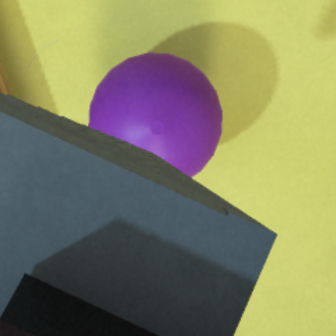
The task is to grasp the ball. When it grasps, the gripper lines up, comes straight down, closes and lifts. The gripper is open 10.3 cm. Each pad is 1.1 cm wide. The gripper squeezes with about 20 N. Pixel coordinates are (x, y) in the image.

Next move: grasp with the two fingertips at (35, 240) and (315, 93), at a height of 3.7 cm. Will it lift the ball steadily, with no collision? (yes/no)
no
